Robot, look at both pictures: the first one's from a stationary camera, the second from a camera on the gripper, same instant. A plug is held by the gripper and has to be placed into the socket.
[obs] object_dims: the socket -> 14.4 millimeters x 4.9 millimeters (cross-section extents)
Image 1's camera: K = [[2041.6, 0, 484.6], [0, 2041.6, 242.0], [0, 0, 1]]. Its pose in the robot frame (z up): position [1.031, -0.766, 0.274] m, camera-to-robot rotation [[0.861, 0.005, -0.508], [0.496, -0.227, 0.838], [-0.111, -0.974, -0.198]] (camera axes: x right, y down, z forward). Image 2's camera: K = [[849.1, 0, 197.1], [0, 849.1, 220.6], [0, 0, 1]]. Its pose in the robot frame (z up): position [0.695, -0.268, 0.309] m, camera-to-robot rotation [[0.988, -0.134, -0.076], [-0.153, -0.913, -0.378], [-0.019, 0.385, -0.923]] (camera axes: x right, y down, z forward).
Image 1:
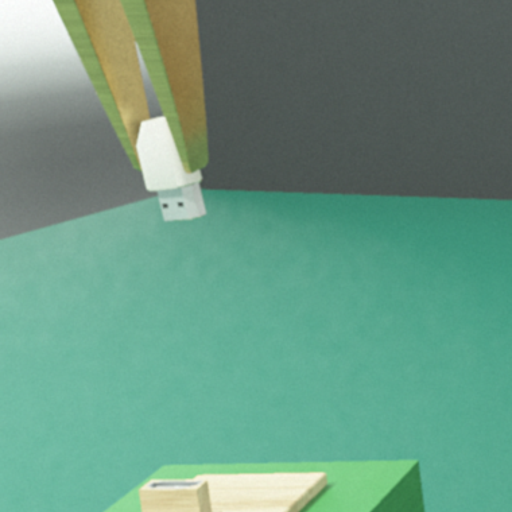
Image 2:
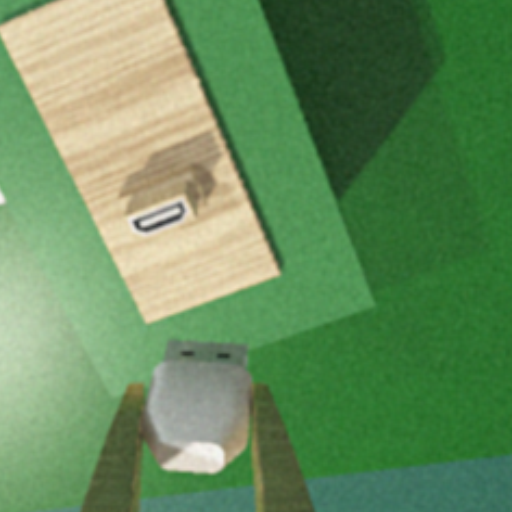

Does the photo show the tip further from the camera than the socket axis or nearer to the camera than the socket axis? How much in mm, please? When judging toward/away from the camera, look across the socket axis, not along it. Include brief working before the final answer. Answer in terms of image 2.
Image 2: tip at (207, 351), socket at (160, 218)
Image 1: tip at (182, 218), socket at (173, 484)
Let g be the gap along the axis, d the offset away from image 2's camera, and s the offset to the right in image 2
s ≈ 12.5 mm
In image 2 it looks 21.8 mm out along the axis: 0.39 g + 0.92 d - 0.07 s = 21.8
In image 1 it looks 69.9 mm out along the axis: 0.96 g - 0.17 d - 0.24 s = 69.9
Solving: g = 74.7 mm, d = -7.0 mm
So: 7.0 mm nearer
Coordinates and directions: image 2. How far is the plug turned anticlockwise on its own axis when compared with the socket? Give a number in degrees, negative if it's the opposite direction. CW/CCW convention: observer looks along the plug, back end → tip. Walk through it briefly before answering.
Across its tip, its midline runs from (168, 349) to (247, 354)
Matched to the socket, that would run from (171, 362) to (244, 340)
So it's rolled about 23° clockwise
So: -23
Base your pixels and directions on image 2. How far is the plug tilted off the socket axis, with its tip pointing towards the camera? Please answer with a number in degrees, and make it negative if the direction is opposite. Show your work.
If it were straight, the plug would be seen about 31° from end-on
It's seen about 34° from end-on
Its back end leans 34 - 31 = 3° further from the camera, so its tip points nearer to the camera
So: 3
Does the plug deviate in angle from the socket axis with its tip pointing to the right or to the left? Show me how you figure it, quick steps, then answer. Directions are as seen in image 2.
Tip at (207, 351)
20 mm back along its center line: (195, 424)
If it were straight, that would be at (207, 420)
The difference has a component of 11.2 px to the left
At about 6.47 px/mm, that's 11.2 / 6.47 = 1.7 mm
Its back end leans asin(1.7 / 20) = 5° that way, so its tip points to the right
So: right
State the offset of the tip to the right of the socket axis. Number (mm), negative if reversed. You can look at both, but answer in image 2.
12.5
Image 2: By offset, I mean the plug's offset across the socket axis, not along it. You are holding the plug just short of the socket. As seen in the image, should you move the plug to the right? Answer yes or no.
No
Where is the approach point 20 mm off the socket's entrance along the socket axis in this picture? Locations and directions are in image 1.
(163, 415)
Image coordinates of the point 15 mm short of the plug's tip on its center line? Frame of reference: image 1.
(169, 164)
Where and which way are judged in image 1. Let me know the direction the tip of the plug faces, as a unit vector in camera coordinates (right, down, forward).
[0.21, 0.96, 0.17]
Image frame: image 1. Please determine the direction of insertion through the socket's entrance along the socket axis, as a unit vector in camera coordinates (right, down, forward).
[0.11, 0.97, 0.20]
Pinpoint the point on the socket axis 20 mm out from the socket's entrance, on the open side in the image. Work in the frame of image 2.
(155, 250)
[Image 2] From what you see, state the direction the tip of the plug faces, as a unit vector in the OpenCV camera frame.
[0.11, -0.42, 0.90]
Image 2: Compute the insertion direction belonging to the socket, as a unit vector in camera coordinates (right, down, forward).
[0.02, -0.39, 0.92]
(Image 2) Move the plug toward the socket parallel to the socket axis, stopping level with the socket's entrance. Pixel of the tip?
(210, 198)
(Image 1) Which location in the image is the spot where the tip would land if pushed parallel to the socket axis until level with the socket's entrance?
(221, 483)
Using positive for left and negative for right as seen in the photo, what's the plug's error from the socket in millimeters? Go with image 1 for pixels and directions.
-12.9 mm
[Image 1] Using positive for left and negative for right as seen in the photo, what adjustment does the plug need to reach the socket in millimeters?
+12.9 mm
